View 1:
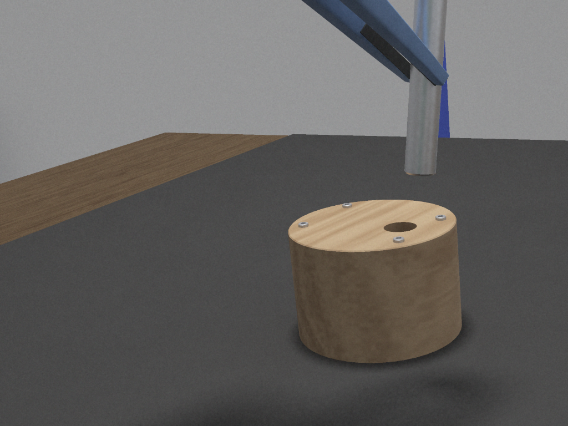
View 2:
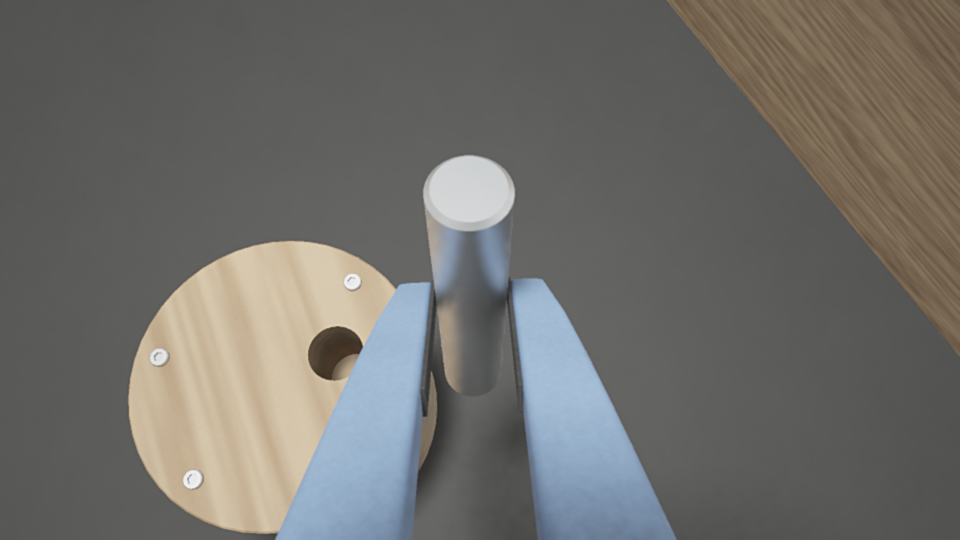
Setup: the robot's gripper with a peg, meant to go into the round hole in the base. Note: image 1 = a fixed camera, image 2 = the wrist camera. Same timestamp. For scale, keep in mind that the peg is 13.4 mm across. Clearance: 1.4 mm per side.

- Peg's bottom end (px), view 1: x=419, y=173
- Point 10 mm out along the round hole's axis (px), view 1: x=398, y=207

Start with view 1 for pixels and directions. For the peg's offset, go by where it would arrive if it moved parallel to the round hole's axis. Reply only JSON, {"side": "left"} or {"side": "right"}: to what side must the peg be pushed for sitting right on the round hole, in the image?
{"side": "left"}
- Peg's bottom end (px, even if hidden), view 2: x=473, y=370

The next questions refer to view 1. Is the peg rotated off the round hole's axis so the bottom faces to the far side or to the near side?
Near side
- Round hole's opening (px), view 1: x=400, y=226
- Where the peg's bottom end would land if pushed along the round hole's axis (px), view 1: x=425, y=253
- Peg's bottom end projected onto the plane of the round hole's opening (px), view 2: x=475, y=398

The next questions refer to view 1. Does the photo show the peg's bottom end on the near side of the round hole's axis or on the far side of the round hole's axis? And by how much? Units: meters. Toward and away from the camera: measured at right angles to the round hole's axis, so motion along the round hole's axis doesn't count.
0.0412 m to the near side

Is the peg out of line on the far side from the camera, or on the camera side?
On the camera side, 41.2 mm.
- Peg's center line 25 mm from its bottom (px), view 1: x=423, y=115
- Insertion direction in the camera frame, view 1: [0.11, 0.96, 0.28]
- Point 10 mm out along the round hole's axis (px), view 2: x=328, y=344

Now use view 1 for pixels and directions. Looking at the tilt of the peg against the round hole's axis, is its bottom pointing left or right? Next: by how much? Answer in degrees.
7.1° left

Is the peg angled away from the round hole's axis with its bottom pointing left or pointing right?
Left
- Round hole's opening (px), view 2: x=335, y=353
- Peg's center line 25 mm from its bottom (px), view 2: x=472, y=327

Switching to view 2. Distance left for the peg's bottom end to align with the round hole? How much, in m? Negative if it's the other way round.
+0.0405

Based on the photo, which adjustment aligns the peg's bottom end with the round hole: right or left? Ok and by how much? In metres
0.0405 m left
